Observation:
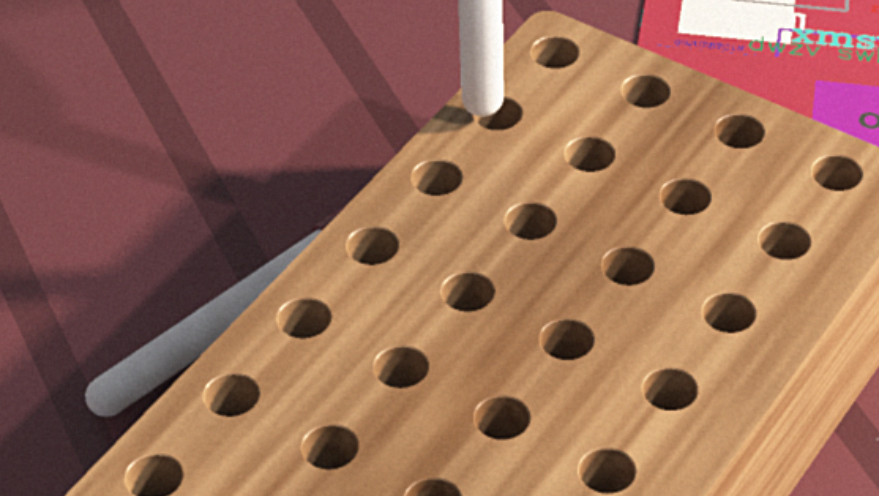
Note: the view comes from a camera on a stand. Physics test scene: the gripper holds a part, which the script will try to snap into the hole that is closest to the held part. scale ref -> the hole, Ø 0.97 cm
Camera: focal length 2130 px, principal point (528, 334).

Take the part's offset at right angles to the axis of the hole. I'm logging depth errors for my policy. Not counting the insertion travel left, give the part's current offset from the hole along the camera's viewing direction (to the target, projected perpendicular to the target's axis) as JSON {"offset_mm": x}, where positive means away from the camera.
{"offset_mm": -1.2}
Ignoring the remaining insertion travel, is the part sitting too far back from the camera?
No.
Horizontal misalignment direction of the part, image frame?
left
